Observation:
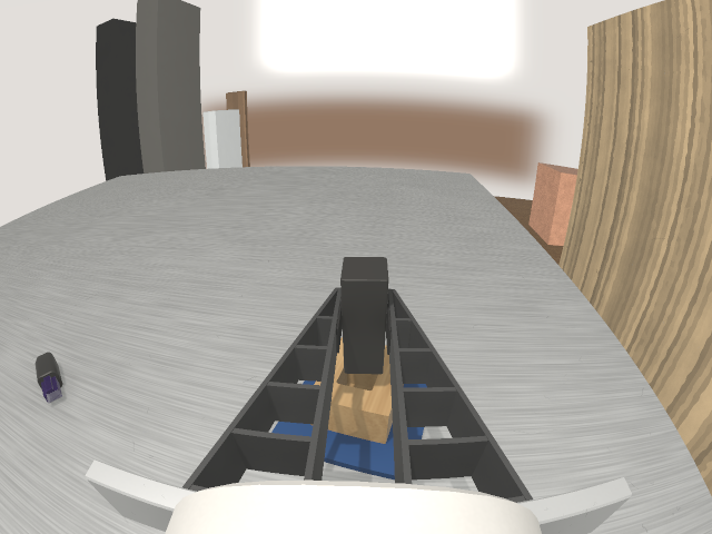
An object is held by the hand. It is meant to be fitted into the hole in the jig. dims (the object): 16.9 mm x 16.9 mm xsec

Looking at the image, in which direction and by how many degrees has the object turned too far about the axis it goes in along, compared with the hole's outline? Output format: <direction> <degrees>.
counterclockwise 15

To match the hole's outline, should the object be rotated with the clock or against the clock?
with

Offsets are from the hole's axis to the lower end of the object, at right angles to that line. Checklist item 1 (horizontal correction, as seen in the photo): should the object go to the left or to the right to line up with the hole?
Left

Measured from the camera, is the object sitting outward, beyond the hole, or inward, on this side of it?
Inward

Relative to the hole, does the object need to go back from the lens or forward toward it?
Back from the lens, 1.7 mm.

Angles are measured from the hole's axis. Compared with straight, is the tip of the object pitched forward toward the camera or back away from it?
The tip is pitched back away from the camera.
